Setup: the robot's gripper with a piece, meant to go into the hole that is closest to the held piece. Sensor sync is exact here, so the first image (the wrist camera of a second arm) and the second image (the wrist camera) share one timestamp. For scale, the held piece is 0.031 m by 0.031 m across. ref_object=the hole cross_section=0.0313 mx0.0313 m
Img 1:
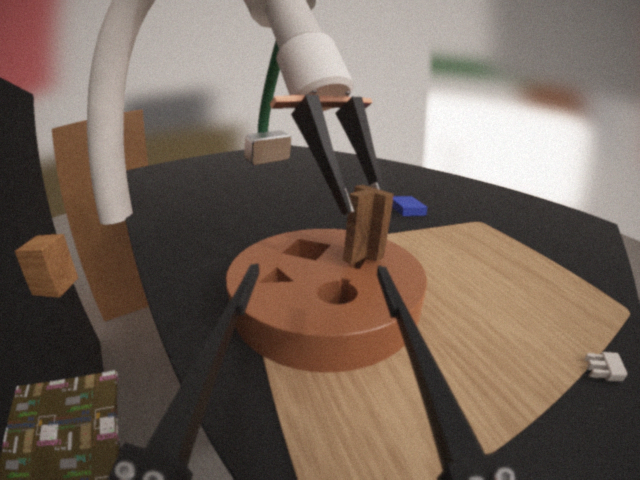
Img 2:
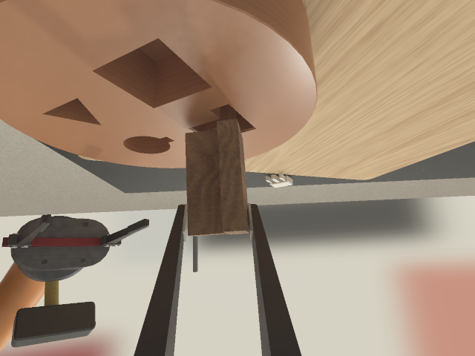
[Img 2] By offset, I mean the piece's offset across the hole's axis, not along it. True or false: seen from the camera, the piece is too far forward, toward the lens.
False
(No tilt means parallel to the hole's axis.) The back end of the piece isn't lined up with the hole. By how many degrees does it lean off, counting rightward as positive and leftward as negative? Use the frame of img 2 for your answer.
+2°
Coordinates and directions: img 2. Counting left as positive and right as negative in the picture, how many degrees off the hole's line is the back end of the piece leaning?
-2°
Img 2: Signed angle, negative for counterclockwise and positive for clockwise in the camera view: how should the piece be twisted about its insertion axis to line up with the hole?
-21°
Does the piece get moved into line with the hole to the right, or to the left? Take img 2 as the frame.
right
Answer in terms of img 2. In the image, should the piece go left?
No
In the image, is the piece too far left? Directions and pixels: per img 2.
Yes
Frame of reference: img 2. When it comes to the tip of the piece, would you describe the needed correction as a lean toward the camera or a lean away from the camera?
Away
